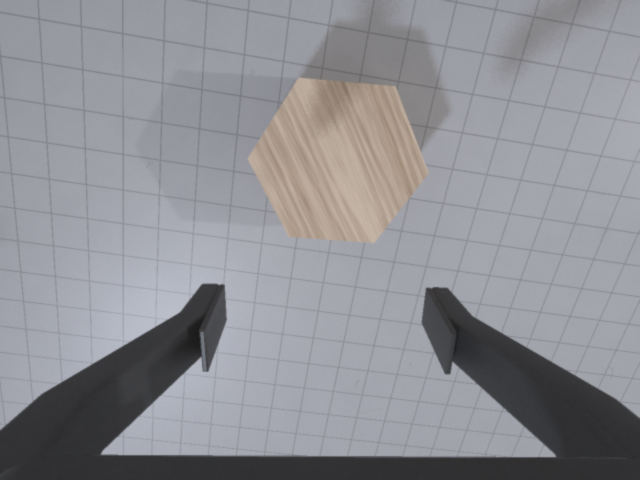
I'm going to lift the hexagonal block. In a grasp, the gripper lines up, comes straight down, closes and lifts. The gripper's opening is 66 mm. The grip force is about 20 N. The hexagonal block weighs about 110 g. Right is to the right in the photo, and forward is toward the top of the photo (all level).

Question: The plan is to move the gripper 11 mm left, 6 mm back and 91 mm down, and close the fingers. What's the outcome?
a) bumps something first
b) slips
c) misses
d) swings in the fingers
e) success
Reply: a
